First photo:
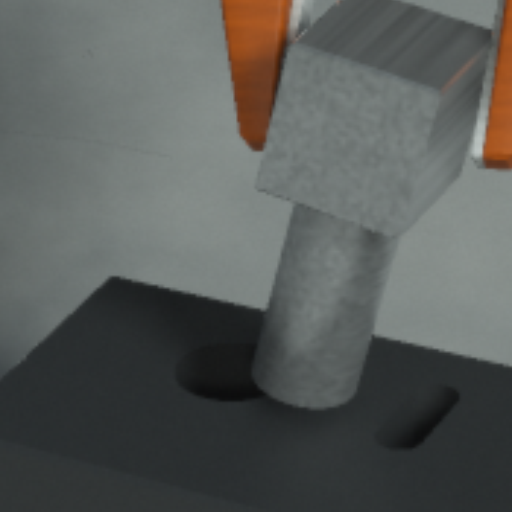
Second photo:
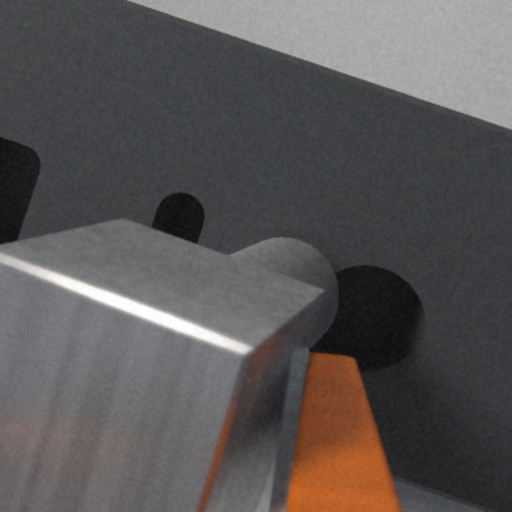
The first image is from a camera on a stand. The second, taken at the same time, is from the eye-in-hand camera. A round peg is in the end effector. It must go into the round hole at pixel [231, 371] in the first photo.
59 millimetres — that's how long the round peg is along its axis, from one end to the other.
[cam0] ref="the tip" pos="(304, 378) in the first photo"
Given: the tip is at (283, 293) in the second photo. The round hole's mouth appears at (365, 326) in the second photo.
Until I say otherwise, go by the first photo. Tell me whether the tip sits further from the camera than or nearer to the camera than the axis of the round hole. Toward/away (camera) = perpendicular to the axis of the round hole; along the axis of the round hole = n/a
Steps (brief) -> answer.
The first photo: tip at (304, 378), round hole at (231, 371)
The second photo: tip at (283, 293), round hole at (365, 326)
Let g be the gap along the axis, d the offset away from the first photo's camera, and s the offset to the right in the first photo
s ≈ 11.0 mm
In the first photo it looks -1.1 mm out along the axis: 0.85 g + 0.52 d - 0.01 s = -1.1
In the second photo it looks -4.6 mm out along the axis: 0.23 g + 0.97 d + 0.09 s = -4.6
Solving: g = 2.8 mm, d = -6.4 mm
Answer: Nearer

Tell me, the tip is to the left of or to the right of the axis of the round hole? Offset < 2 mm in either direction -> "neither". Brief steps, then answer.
Tip at (304, 378), round hole at (231, 371)
Gap along the axis ≈ 2.8 mm
Pushed straight in, it lands at (303, 393)
Its miss has a component of 72.6 px to the right
Scale that way ≈ 6.62 px/mm
Offset = 72.6 / 6.62 = 11.0 mm
Answer: Right

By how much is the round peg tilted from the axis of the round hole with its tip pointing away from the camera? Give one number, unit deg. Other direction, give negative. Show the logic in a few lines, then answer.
If it were straight, the round peg would be seen about 58° from end-on
It's seen about 57° from end-on
Its rear end leans 58 - 57 = 1° nearer to the camera, so its tip points further from the camera
Answer: 1
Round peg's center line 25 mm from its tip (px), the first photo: (341, 240)
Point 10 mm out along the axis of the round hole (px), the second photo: (365, 343)
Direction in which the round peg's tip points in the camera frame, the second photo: [0.20, 0.00, 0.98]
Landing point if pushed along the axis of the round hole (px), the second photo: (285, 290)
